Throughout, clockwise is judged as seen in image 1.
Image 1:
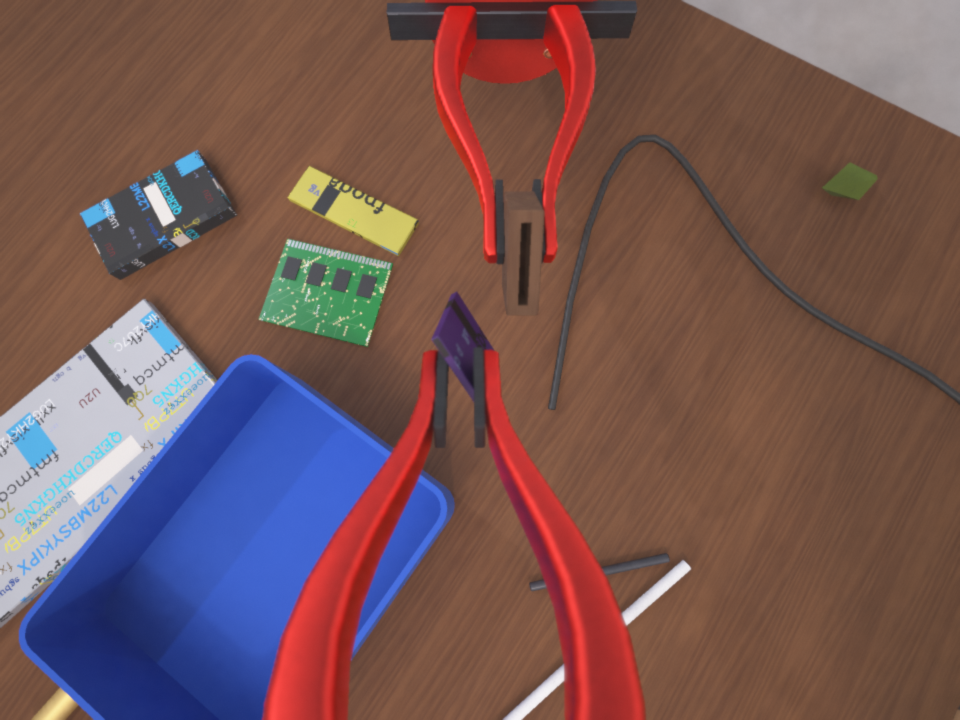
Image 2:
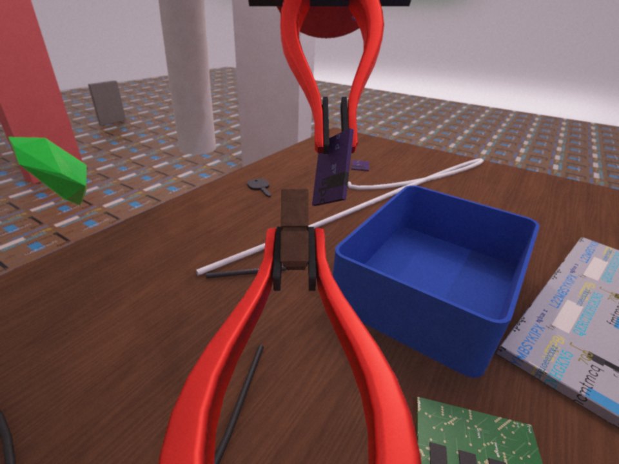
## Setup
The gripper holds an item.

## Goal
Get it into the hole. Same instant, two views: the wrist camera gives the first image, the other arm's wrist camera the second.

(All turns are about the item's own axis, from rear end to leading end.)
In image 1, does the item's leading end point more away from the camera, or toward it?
Away

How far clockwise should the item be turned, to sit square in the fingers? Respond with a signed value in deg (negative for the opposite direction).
31

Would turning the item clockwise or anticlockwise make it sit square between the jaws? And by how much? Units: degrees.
31 degrees clockwise
